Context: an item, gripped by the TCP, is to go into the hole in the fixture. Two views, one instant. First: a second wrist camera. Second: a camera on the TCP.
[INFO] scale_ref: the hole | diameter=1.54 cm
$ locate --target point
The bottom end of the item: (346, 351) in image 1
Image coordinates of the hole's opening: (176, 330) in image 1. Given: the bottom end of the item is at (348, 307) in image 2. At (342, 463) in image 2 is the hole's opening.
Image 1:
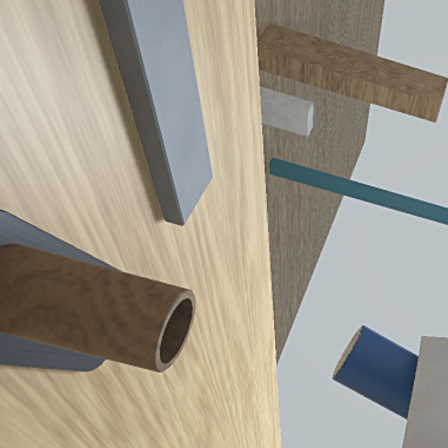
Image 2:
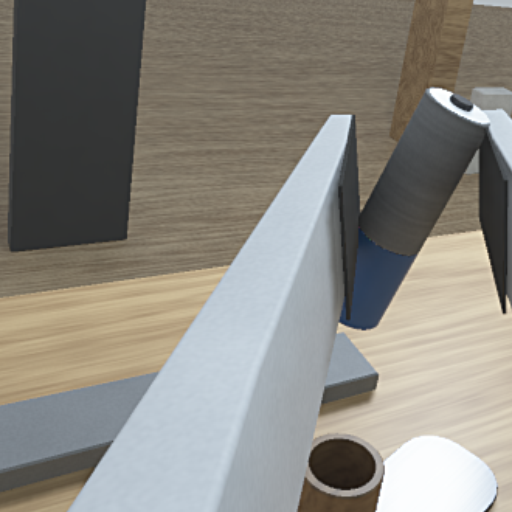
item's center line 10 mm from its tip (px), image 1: (383, 371)
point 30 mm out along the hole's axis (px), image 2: (365, 350)
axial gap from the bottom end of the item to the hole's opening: 38.5 mm
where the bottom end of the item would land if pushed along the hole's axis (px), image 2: (321, 454)
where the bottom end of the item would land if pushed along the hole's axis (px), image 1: (183, 308)

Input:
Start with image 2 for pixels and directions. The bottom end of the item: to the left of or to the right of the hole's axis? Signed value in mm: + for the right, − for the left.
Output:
-5.1

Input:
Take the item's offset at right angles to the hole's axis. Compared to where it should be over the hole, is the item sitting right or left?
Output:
left

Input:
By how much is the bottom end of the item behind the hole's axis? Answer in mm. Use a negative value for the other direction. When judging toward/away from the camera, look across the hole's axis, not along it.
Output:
1.5

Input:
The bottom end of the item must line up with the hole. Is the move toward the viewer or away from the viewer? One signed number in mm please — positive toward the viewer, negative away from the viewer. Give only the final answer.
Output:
1.5

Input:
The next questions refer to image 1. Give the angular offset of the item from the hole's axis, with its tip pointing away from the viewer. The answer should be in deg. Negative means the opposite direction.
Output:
-8

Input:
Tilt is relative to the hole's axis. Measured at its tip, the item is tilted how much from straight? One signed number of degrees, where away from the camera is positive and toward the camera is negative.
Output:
-8°
